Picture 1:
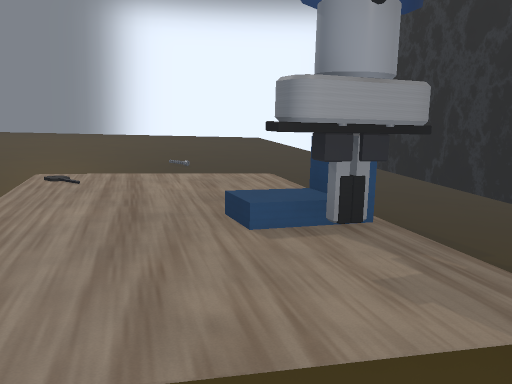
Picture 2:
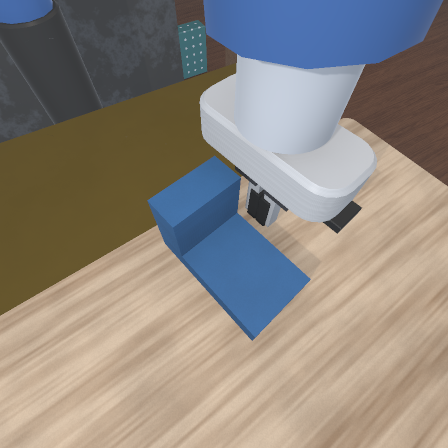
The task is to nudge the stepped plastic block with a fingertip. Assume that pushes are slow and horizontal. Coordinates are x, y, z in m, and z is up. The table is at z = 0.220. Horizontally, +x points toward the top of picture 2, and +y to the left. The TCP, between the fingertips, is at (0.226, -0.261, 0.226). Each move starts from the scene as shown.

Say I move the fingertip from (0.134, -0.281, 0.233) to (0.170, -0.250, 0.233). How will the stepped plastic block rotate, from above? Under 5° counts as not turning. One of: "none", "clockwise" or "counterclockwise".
none

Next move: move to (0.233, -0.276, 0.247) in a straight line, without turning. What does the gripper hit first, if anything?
Nothing

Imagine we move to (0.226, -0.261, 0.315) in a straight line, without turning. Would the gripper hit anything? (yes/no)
no
